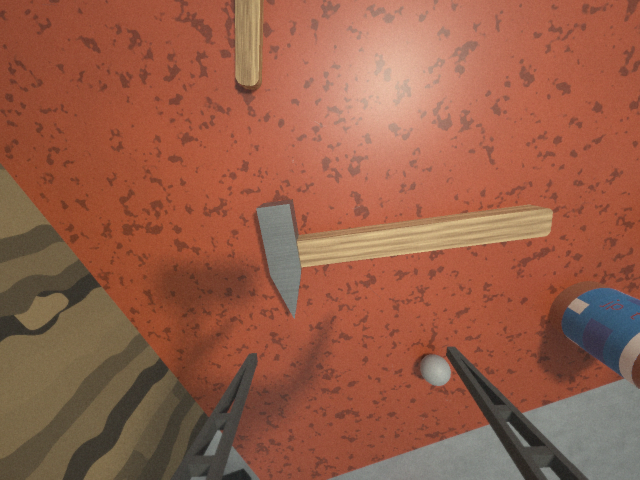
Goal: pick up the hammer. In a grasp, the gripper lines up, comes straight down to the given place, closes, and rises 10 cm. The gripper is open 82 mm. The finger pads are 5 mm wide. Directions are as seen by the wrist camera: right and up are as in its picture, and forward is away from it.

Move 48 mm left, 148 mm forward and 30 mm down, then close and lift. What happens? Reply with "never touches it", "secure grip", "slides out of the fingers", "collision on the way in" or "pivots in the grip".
never touches it

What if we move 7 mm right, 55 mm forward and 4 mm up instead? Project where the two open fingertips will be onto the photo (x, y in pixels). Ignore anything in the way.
(288, 313) and (415, 308)
